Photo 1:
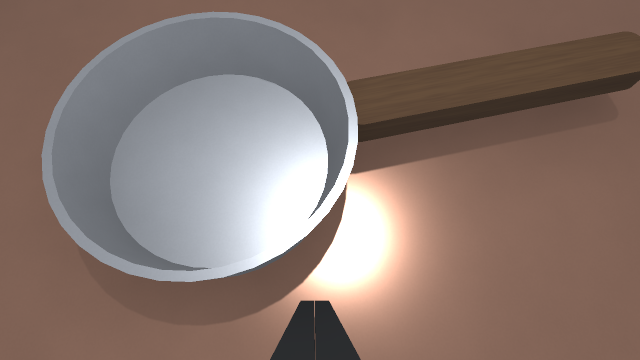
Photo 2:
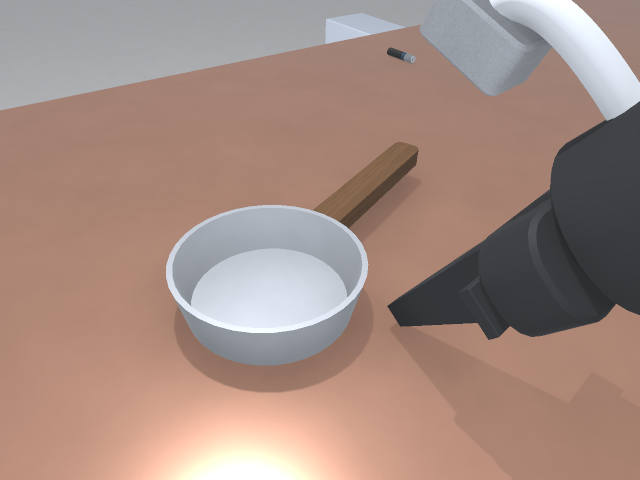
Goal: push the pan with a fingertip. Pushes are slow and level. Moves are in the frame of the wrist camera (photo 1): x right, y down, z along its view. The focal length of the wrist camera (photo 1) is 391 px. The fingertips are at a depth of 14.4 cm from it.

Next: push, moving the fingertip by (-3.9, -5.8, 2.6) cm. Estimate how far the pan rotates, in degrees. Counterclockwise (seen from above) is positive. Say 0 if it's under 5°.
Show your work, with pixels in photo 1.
The push goes from (314, 315) to (226, 162).
In photo 1, it goes mostly up.
The center of mass is at (250, 144). Projected to the push's height, it's at (251, 148).
The push's line passes left of the center of mass.
Pushing up, left of the center of mass, turns it clockwise.
Answer: -22
